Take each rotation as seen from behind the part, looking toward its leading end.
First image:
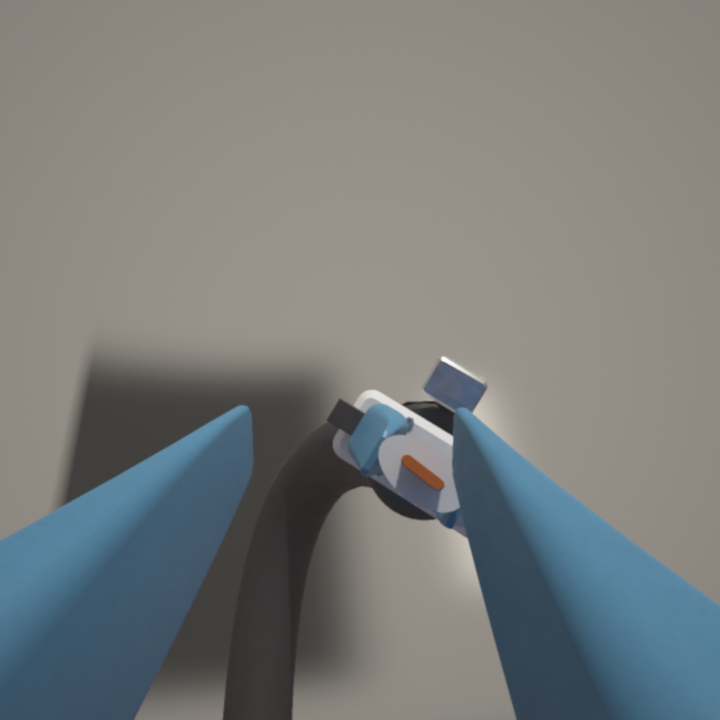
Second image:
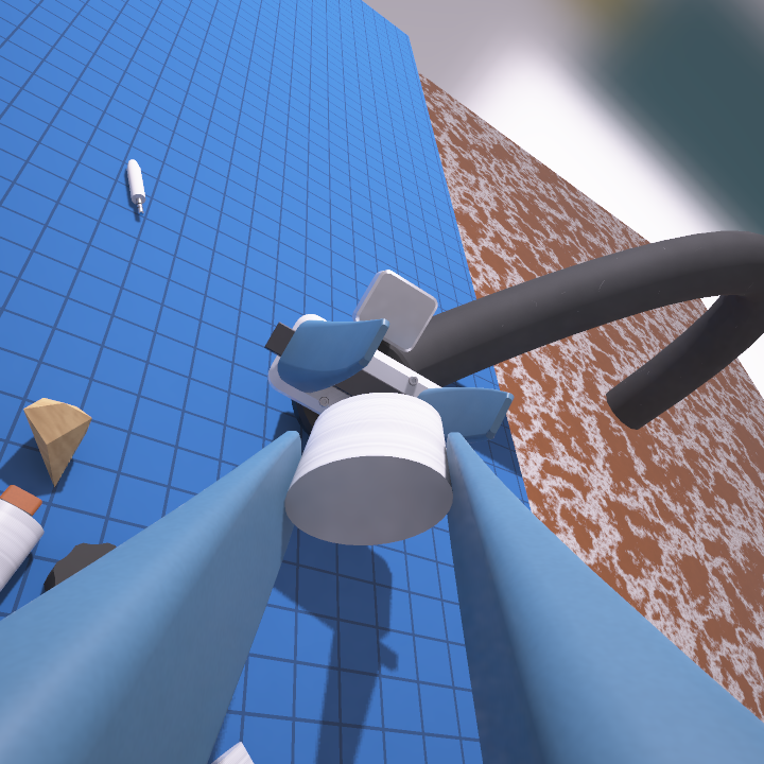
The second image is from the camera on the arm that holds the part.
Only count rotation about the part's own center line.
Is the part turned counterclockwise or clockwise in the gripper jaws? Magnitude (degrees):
Counterclockwise, 5.8°
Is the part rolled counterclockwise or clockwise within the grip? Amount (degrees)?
Counterclockwise, 5.8°
